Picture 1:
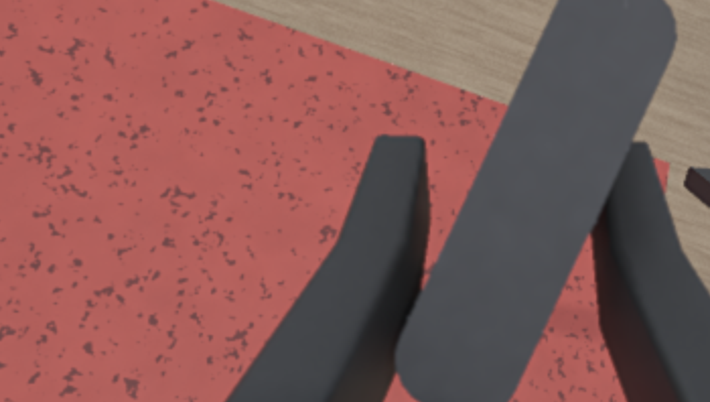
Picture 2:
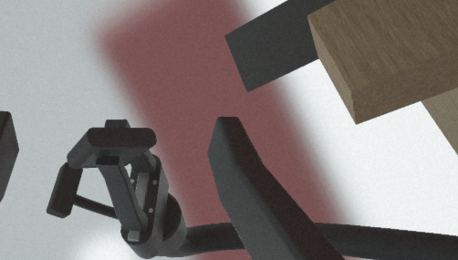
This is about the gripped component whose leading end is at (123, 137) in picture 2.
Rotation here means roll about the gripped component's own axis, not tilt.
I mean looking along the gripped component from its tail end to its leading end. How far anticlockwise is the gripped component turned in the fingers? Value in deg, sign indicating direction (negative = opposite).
-24

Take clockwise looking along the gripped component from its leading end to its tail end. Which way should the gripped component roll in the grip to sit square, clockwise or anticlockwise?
Clockwise
